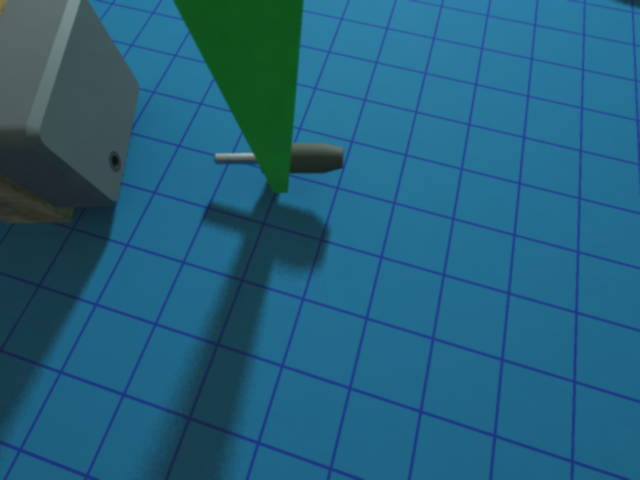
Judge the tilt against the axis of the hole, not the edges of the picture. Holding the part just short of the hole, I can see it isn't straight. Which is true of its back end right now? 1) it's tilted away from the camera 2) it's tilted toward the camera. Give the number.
2
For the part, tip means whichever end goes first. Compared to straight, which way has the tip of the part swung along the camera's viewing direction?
Away from the camera
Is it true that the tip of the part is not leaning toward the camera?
Yes
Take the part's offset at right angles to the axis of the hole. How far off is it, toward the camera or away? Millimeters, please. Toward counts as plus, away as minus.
-4.4 mm
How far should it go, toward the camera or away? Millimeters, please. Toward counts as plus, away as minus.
+4.4 mm
